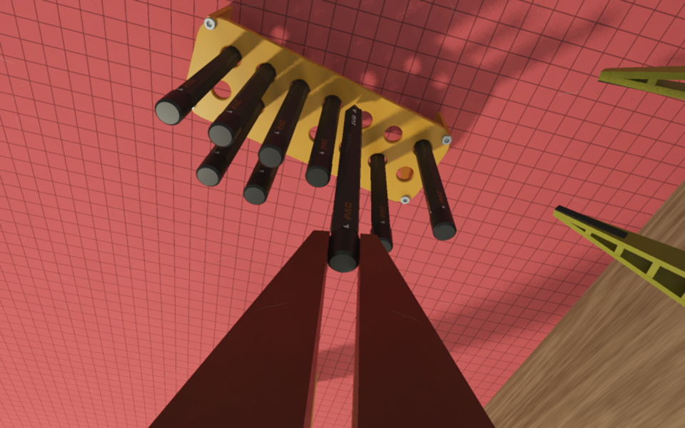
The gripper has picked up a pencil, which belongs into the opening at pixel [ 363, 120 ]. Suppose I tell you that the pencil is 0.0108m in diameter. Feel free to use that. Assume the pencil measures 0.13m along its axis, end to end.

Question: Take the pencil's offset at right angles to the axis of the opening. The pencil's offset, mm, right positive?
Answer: -6 mm

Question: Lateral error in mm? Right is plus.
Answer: -6 mm

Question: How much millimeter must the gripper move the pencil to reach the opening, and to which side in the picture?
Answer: 6 mm to the right

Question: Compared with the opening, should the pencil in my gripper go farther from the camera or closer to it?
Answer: It should go farther from the camera.

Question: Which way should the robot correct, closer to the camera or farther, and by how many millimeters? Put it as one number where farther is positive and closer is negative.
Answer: +10 mm

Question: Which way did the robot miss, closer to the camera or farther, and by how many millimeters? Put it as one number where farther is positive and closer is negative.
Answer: -10 mm

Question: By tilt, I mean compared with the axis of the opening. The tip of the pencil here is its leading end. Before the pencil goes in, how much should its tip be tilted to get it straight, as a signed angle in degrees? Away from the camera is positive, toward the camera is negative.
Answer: +3.4°

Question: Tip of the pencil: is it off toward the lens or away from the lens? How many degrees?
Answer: Toward the lens, 3.4°
